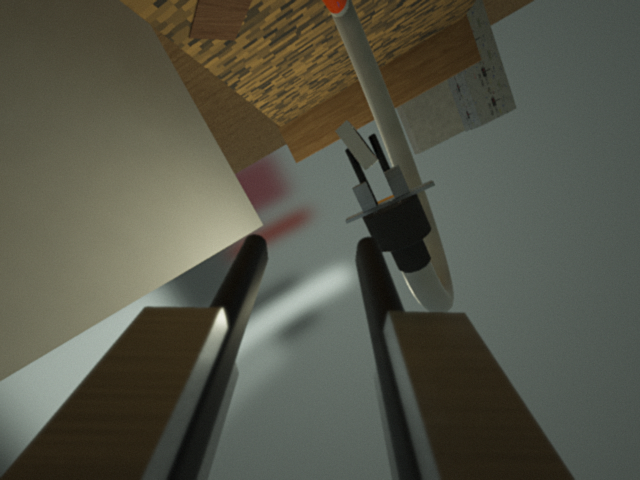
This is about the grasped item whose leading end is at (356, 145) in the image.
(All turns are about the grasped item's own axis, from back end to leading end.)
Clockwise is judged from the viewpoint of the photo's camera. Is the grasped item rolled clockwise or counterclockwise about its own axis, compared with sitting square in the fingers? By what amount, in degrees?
counterclockwise, 12°
